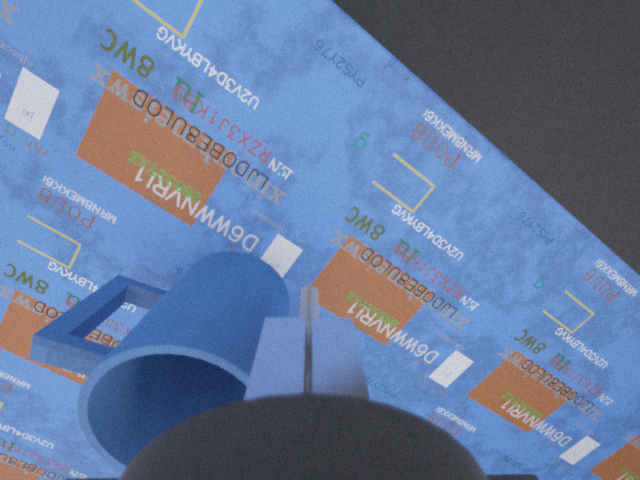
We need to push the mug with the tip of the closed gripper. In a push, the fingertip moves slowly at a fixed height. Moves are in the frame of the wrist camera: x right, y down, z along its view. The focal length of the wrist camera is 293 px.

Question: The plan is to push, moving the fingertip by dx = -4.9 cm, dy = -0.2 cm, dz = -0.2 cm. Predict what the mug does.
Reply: It slides, and turns counterclockwise by about 30° (seen from above).

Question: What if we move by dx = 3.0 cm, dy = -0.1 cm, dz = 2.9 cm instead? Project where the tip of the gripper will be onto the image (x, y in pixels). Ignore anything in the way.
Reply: (364, 291)

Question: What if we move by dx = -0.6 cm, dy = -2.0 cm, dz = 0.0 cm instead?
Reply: (296, 259)

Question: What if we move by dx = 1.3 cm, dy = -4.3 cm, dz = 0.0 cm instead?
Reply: (337, 211)
